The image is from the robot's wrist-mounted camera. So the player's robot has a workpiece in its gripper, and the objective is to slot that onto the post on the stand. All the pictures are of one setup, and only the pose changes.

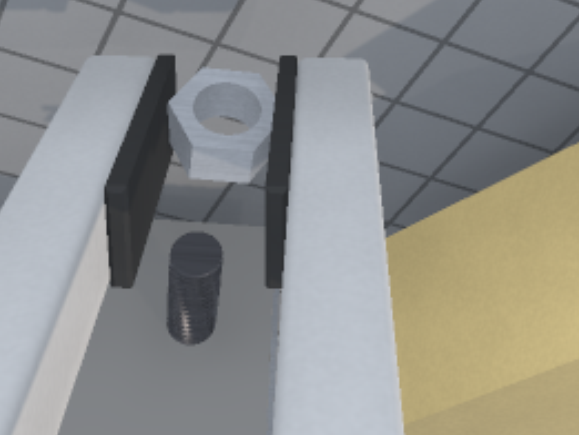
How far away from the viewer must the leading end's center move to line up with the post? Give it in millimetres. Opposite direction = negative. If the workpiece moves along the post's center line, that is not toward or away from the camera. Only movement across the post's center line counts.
-0.4

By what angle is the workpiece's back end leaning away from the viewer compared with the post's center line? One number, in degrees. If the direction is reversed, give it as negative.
+0.6

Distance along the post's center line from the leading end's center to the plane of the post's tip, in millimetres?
26.2 mm

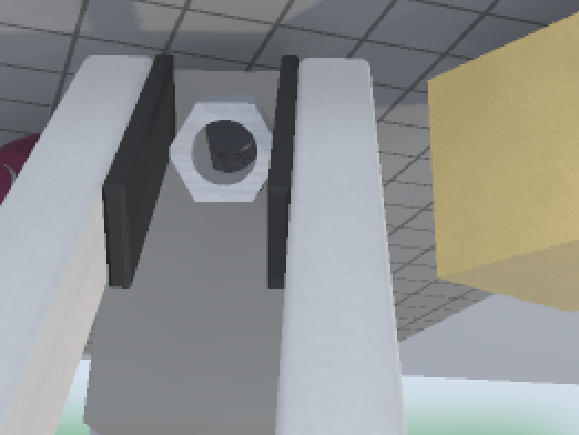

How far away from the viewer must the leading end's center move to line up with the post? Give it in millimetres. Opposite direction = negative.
+3.7

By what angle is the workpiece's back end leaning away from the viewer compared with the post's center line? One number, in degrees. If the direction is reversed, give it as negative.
-33.8

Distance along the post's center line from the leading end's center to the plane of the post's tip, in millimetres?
3.8 mm
